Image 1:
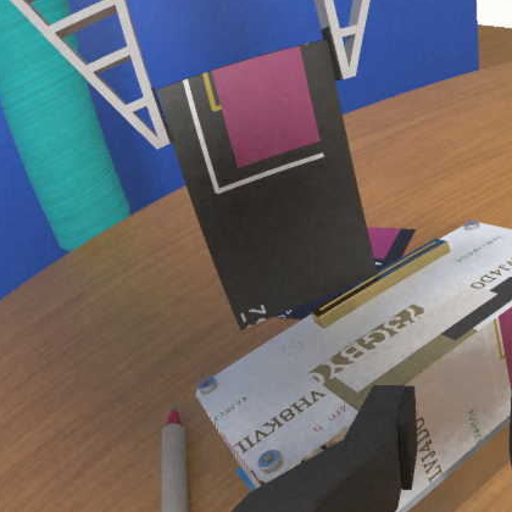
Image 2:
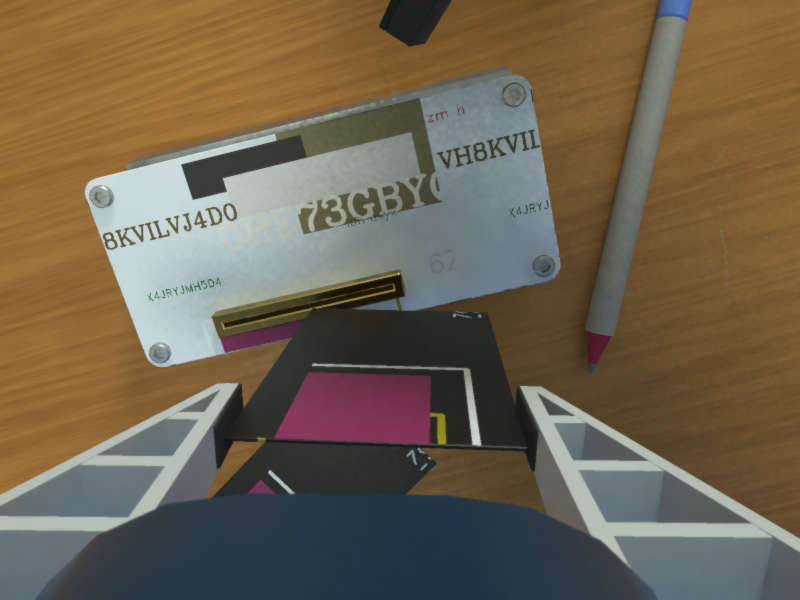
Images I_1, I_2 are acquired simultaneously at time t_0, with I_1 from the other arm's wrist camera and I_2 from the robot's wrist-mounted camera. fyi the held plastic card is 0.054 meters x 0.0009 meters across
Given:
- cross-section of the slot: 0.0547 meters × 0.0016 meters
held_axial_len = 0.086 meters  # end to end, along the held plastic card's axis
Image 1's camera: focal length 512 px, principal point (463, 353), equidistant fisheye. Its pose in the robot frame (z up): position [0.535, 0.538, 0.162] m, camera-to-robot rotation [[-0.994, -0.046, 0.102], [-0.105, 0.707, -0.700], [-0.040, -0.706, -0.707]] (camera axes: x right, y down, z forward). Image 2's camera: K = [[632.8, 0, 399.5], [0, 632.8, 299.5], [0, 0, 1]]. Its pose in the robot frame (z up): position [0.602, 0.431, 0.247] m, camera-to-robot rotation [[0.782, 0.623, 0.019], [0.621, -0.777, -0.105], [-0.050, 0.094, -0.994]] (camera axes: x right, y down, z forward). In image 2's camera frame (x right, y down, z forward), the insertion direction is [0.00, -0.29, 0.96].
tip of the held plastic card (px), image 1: (309, 301)
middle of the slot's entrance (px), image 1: (382, 273)
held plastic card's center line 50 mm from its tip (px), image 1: (270, 168)
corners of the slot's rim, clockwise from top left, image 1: (322, 308), (433, 242), (436, 243), (324, 309)
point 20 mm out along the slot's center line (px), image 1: (367, 224)
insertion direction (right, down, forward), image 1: [0.19, 0.79, 0.59]
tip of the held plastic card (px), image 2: (399, 311)
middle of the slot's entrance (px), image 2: (307, 306)
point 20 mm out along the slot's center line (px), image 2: (297, 328)
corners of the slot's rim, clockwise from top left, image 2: (225, 323), (390, 285), (391, 290), (226, 327)
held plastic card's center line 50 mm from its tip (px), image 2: (388, 370)
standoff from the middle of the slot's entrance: 1.5 mm
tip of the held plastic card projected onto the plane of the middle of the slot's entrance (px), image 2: (399, 310)
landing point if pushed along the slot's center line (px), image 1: (311, 304)
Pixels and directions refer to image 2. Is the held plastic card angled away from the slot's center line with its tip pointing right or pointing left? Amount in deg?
right, 3°
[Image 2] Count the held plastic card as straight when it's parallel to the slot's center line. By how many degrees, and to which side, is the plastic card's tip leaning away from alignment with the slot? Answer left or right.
3 degrees, right
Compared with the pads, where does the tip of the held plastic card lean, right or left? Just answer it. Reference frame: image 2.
right
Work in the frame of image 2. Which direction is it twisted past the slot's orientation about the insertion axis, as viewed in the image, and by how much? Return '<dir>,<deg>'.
clockwise,14
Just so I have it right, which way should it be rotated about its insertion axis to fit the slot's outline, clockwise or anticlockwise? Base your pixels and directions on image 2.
Anticlockwise
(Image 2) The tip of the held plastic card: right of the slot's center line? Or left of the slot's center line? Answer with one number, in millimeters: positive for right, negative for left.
27.9
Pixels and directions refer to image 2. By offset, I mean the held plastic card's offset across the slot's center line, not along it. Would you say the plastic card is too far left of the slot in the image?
No
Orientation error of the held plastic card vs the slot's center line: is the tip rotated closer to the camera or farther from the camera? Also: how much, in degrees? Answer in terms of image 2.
farther, 1°
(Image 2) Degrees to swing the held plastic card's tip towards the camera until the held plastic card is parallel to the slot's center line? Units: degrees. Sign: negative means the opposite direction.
1
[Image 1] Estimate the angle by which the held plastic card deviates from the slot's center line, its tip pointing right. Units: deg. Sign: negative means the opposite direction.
-3
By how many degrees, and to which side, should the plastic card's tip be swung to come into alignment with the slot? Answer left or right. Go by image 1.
3 degrees, right
